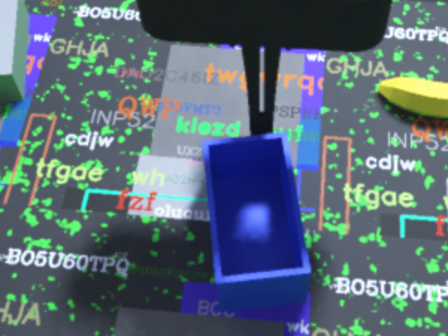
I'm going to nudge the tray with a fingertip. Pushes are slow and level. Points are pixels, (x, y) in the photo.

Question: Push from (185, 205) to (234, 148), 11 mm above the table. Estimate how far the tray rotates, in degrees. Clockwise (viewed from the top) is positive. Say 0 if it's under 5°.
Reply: 20
